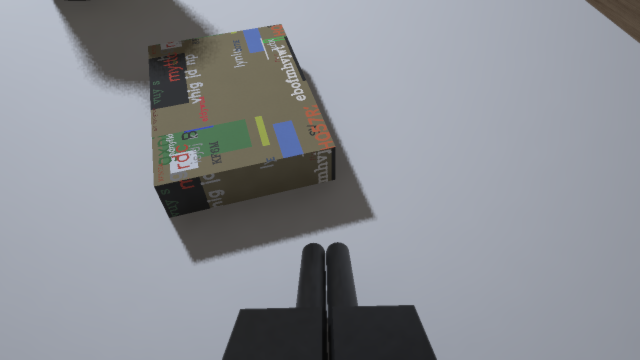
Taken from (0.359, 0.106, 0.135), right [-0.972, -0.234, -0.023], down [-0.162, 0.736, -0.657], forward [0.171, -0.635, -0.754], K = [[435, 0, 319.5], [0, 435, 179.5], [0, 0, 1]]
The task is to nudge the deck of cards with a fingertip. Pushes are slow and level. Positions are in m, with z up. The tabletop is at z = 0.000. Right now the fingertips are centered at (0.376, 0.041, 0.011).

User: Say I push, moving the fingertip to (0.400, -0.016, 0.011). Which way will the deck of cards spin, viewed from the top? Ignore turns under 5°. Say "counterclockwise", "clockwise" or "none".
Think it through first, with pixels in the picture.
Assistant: The push goes from (326, 276) to (299, 143).
In the picture, it goes mostly up.
The center of mass is at (233, 106).
The push's line passes right of the center of mass.
Pushing up, right of the center of mass, turns it counterclockwise.
Answer: counterclockwise
